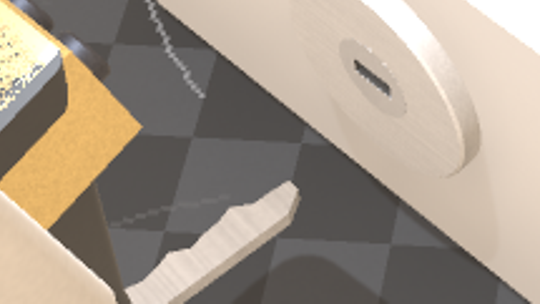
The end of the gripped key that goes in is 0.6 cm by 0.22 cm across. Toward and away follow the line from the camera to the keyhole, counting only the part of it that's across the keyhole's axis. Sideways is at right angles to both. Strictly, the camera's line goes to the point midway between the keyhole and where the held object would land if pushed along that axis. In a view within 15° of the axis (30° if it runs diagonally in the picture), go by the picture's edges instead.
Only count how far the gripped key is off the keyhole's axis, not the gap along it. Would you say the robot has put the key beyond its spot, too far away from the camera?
Yes
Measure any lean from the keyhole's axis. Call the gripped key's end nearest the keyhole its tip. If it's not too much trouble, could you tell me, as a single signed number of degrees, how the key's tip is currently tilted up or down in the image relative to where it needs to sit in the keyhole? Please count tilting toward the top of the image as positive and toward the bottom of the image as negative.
-4°
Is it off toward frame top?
No
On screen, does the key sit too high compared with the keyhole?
No
